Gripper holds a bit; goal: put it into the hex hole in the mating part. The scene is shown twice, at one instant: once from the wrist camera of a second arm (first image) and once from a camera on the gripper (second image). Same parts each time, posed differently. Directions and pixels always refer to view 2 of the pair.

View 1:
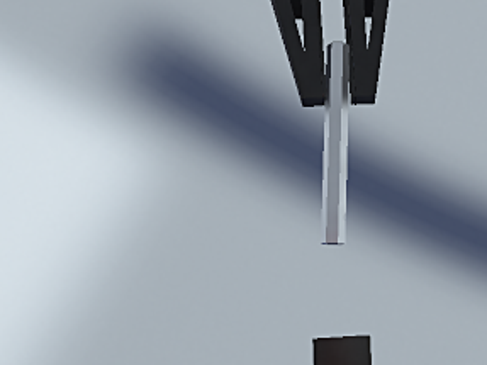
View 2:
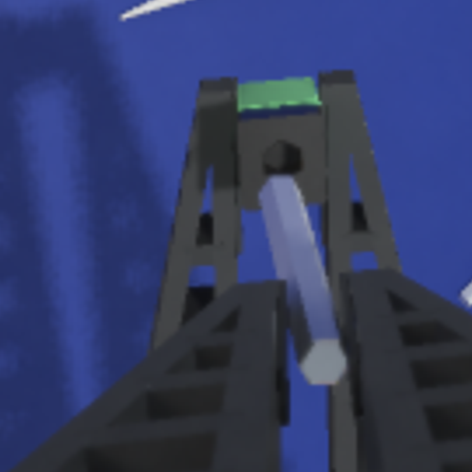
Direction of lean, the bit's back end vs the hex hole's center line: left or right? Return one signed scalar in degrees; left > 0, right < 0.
-4
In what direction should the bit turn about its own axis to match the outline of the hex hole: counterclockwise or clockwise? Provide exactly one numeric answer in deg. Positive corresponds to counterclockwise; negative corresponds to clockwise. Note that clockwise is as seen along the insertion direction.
-23
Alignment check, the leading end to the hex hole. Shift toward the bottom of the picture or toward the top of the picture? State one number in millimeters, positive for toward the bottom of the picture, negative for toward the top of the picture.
+1.2

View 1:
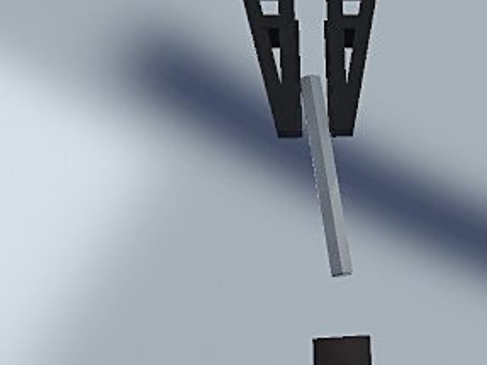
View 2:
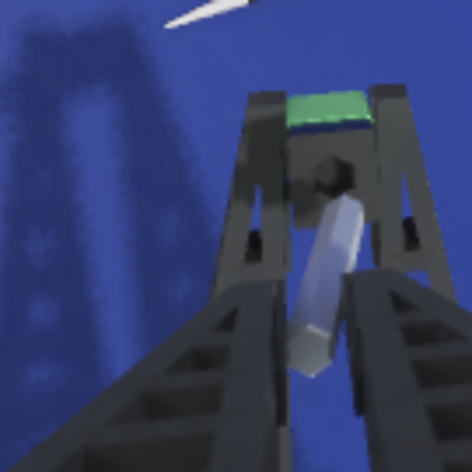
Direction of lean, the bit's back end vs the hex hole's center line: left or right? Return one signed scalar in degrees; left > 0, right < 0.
+7
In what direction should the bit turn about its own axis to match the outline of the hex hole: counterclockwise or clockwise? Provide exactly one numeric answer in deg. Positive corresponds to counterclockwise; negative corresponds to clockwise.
-1
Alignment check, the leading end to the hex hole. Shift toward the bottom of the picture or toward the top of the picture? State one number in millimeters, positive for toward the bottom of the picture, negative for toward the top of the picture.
-1.2

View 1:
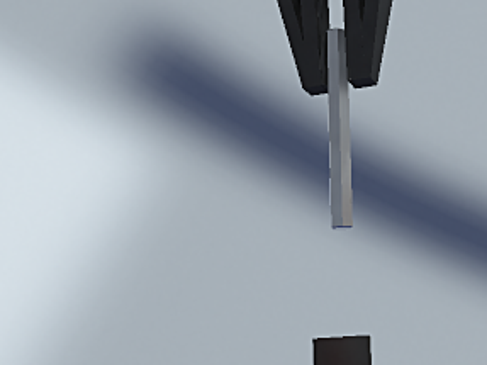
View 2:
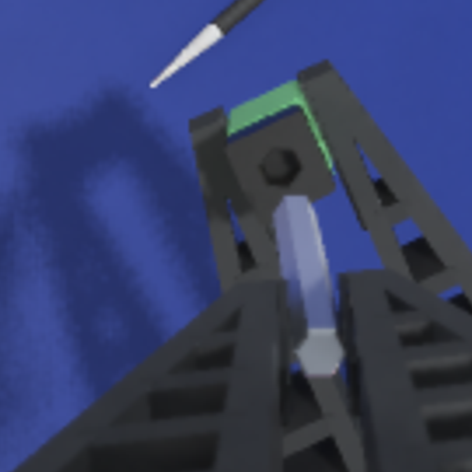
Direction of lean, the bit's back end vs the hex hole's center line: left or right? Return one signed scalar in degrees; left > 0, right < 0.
-2
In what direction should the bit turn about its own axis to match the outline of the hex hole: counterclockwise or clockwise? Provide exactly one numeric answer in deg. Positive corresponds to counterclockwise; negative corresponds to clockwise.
-2
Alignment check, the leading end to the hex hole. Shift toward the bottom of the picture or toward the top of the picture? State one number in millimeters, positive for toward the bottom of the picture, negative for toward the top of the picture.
-0.3
